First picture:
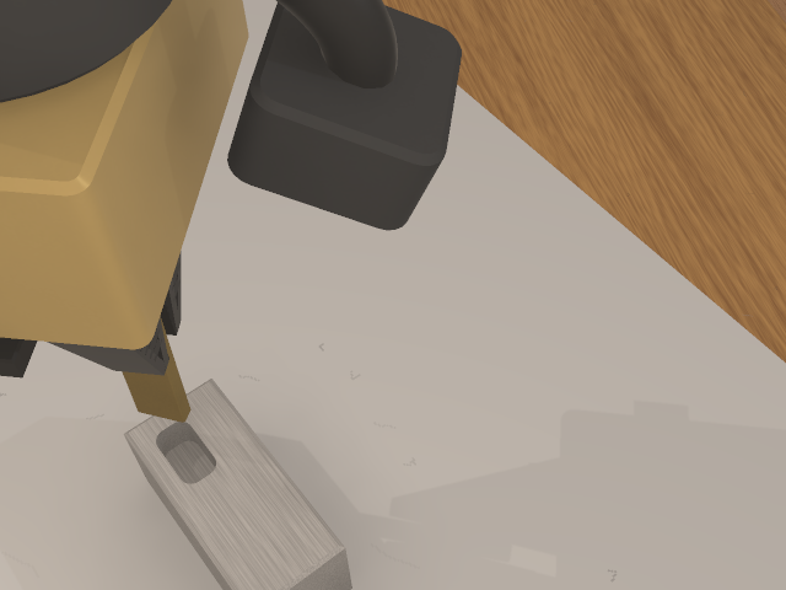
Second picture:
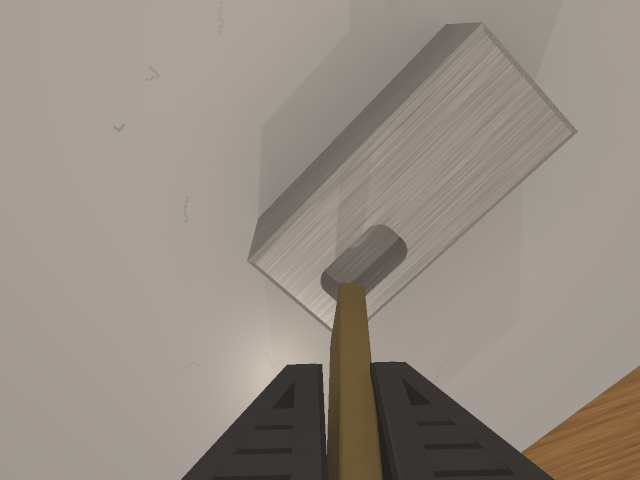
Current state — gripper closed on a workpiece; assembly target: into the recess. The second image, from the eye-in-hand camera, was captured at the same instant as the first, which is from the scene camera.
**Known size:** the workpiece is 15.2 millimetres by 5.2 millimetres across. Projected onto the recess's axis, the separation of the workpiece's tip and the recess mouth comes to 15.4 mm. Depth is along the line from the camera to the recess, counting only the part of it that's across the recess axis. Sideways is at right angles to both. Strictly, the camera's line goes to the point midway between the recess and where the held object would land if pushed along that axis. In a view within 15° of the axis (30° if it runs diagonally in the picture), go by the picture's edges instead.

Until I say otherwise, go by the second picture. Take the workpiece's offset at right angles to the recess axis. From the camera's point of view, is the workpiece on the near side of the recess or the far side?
The far side.
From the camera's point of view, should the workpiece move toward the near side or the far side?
Toward the near side.
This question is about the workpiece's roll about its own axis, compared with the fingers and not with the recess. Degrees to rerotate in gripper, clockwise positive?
-8°
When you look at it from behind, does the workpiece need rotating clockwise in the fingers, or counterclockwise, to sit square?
counterclockwise
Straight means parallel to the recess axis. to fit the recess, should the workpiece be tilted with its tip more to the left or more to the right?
left
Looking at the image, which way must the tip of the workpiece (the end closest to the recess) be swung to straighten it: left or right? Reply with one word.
left
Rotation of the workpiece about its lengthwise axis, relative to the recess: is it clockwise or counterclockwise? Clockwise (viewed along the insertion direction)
Counterclockwise
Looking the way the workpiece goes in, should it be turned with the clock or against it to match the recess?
With it
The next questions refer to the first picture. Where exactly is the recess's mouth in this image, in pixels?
(185, 452)
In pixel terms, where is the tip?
(164, 411)
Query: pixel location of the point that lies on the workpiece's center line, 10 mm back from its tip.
(157, 392)
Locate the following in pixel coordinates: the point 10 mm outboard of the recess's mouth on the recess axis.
(179, 436)
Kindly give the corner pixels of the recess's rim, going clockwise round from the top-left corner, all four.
(151, 437), (184, 416), (221, 466), (187, 489)
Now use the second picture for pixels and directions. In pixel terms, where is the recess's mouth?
(363, 266)
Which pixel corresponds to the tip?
(347, 314)
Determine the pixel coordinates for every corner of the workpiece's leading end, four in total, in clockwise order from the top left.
(343, 284), (360, 286), (350, 343), (334, 341)
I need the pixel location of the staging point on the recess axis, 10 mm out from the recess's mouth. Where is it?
(367, 283)
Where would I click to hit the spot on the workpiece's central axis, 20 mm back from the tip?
(348, 367)
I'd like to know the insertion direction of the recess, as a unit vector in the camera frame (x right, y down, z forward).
[-0.01, -0.35, 0.94]
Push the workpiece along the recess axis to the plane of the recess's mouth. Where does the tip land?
(342, 284)
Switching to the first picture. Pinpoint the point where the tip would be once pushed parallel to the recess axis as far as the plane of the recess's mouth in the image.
(175, 436)
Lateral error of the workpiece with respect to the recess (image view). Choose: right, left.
Left
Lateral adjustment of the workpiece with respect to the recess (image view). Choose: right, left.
Right
